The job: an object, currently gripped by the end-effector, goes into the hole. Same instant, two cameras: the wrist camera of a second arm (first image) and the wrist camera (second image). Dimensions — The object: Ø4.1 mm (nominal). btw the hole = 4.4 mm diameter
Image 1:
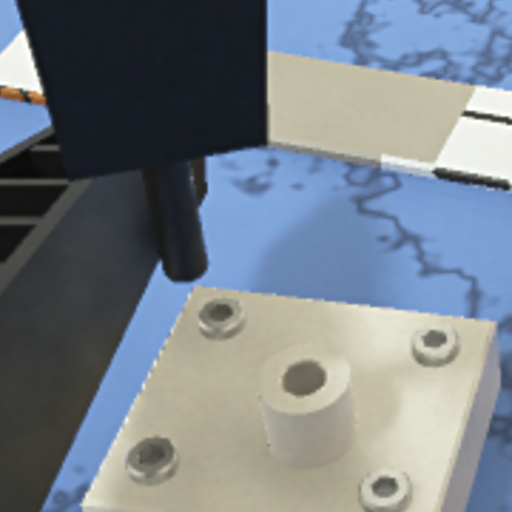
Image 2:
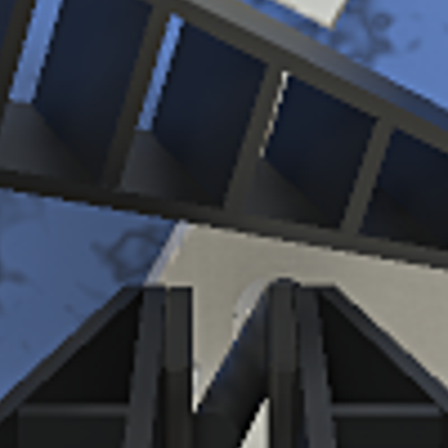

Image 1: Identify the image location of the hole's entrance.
(303, 377)
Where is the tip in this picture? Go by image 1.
(185, 265)
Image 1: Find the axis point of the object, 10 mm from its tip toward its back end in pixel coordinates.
(171, 194)
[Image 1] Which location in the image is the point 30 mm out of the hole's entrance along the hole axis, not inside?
(264, 145)
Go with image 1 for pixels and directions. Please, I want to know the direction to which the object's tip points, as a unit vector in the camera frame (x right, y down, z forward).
[-0.04, 0.71, 0.70]
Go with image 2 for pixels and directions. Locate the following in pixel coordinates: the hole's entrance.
(285, 343)
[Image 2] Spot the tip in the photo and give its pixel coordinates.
(284, 301)
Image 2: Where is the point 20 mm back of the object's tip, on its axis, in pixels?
(248, 370)
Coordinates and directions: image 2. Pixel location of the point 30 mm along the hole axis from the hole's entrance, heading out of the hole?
(292, 445)
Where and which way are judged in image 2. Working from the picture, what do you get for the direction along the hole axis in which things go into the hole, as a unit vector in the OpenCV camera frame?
[-0.02, -0.23, 0.97]
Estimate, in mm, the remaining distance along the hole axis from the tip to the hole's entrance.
19 mm
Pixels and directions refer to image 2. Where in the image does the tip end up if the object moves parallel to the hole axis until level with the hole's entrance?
(280, 249)
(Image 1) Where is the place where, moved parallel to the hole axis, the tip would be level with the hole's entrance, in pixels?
(216, 403)
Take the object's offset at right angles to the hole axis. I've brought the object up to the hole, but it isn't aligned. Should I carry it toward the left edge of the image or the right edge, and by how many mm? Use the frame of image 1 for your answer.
The right edge, 9 mm
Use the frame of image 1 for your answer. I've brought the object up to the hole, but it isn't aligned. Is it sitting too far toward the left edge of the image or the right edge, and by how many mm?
The left edge, 9 mm
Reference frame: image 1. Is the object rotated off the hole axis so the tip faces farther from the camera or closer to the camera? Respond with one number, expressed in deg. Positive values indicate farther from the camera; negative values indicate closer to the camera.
9
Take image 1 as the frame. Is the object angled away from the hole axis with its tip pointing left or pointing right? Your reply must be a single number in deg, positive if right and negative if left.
-1
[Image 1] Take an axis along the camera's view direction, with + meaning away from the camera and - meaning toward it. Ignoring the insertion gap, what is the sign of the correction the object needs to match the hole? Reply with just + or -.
+
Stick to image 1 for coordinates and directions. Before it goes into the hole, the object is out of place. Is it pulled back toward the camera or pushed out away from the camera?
Pulled back
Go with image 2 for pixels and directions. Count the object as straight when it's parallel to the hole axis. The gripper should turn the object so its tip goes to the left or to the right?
So the tip goes to the left.
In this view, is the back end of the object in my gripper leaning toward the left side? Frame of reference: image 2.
Yes
